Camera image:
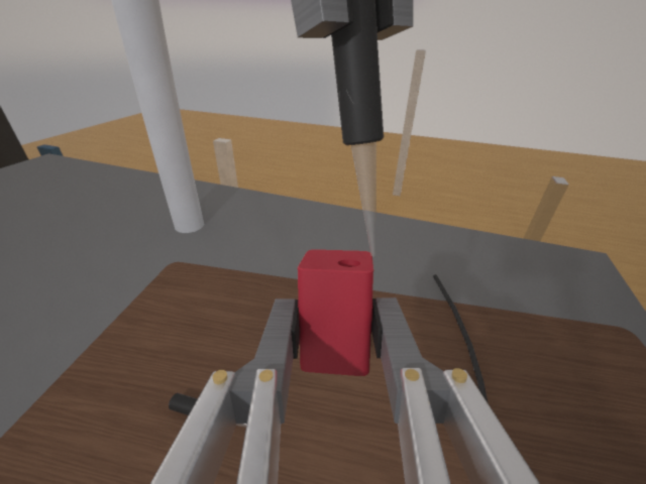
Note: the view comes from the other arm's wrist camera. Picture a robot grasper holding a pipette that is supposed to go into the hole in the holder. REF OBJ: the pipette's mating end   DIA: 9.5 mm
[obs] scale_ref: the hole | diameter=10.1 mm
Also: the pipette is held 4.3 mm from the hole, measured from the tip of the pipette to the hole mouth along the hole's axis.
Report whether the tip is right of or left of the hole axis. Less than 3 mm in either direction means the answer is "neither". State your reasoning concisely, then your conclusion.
Tip at (373, 255), hole at (349, 263)
Gap along the axis ≈ 4.3 mm
Pushed straight in, it lands at (372, 265)
Its miss has a component of 23.9 px right
Scale that way ≈ 2.32 px/mm
Offset = 23.9 / 2.32 = 10.3 mm
So: right

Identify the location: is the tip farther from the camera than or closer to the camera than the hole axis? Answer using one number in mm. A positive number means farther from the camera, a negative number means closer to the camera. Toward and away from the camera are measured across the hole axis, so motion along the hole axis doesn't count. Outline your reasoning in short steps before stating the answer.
Tip at (373, 255), hole at (349, 263)
Gap along the axis ≈ 4.3 mm
Pushed straight in, it lands at (372, 265)
Its miss has a component of 1.0 px closer to the camera
Scale that way ≈ 0.75 px/mm
Offset = 1.0 / 0.75 = 1.3 mm
So: -1.3

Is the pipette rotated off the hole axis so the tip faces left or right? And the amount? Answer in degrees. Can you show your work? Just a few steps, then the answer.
Tip at (373, 255)
50 mm back along its center line: (362, 132)
If it were straight, that would be at (378, 132)
The difference has a component of 15.9 px left
At about 2.66 px/mm, that's 15.9 / 2.66 = 6.0 mm
Its back end leans asin(6.0 / 50) = 7° that way, so its tip points right
So: right, 7°

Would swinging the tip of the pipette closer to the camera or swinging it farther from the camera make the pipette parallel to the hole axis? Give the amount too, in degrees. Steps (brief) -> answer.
If it were straight, the pipette would be seen about 73° from end-on
It's seen about 67° from end-on
Its back end leans 73 - 67 = 6° closer to the camera, so its tip points farther from the camera
So: closer, 6°
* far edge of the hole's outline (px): (349, 259)
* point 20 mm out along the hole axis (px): (349, 218)
